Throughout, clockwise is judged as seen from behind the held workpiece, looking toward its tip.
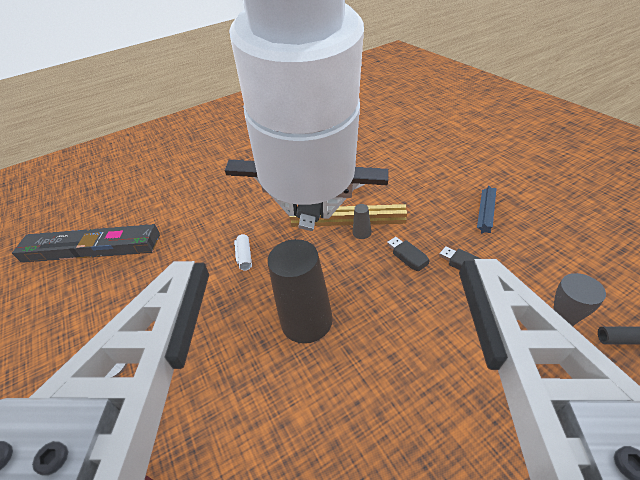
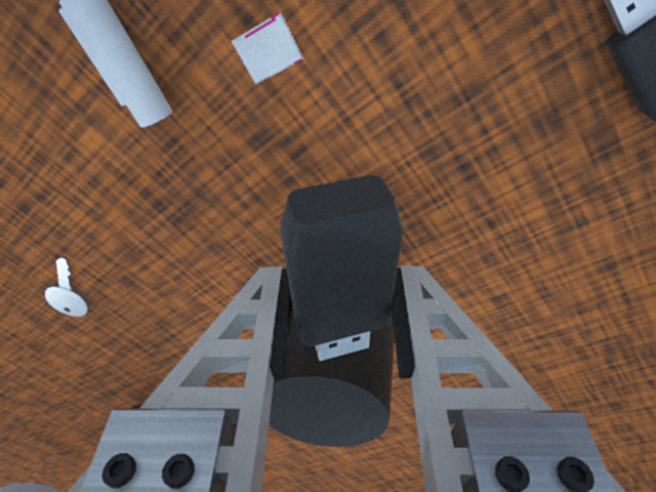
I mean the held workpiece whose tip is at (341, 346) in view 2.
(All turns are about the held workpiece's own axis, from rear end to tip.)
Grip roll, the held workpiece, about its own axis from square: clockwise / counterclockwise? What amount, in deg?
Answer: 16° counterclockwise
